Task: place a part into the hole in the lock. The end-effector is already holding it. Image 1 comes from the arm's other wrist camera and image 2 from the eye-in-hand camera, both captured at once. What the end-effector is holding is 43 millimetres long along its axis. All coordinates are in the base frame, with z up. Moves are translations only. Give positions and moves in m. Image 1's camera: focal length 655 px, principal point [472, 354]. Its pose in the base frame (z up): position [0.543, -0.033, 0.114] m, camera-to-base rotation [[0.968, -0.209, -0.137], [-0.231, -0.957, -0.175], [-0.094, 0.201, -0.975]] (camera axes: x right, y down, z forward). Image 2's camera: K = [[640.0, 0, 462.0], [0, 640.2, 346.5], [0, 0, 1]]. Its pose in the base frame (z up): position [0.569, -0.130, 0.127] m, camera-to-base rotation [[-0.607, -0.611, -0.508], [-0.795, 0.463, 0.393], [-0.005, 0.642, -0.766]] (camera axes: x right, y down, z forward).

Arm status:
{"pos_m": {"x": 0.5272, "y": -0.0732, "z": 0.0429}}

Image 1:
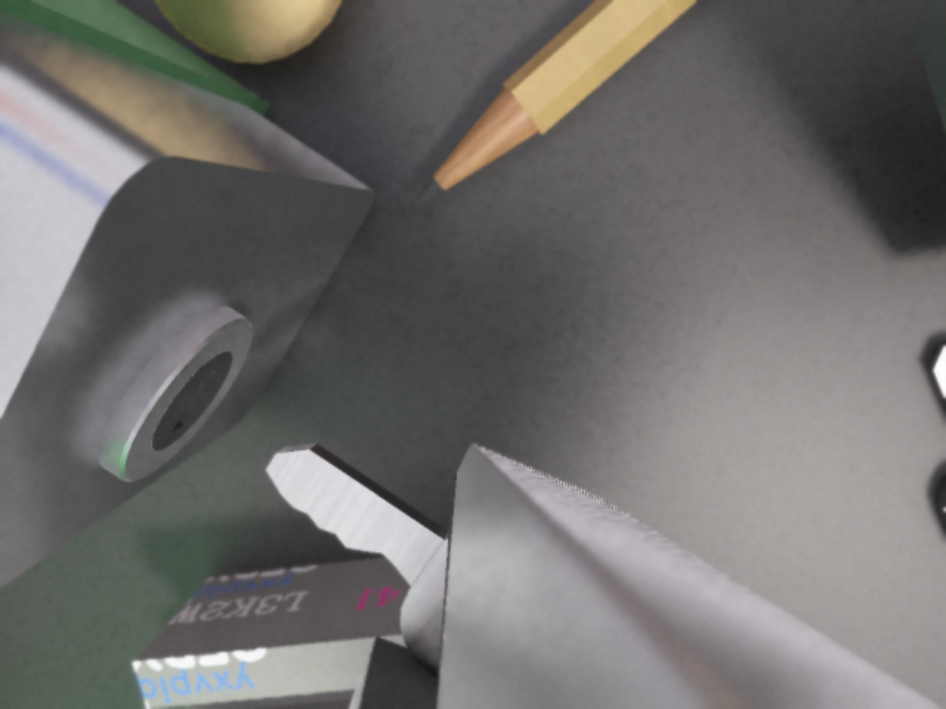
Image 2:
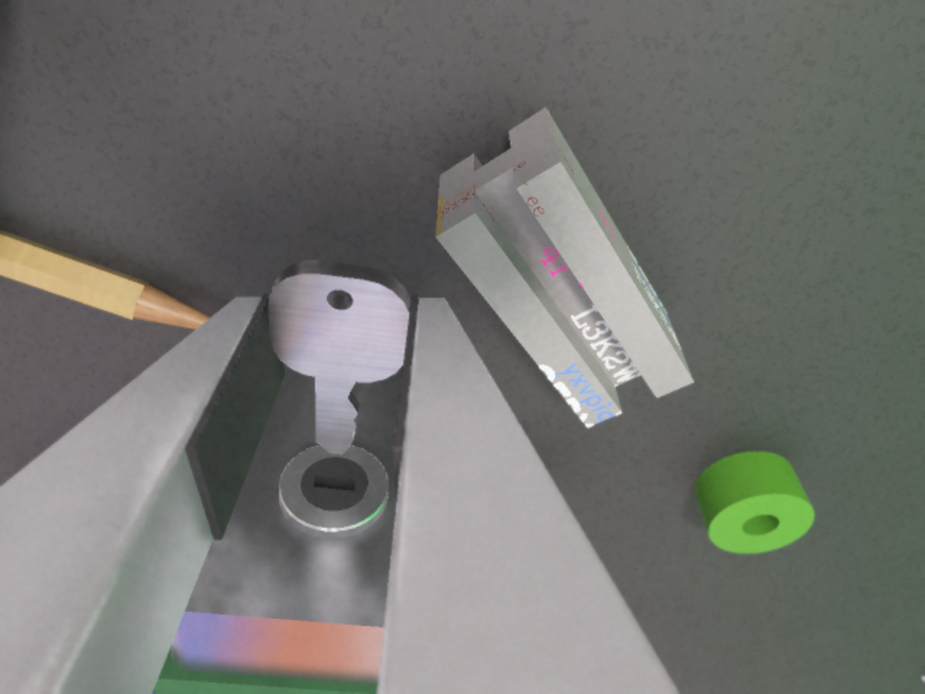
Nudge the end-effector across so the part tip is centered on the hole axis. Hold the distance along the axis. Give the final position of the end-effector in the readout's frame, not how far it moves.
{"x": 0.5273, "y": -0.0731, "z": 0.0422}
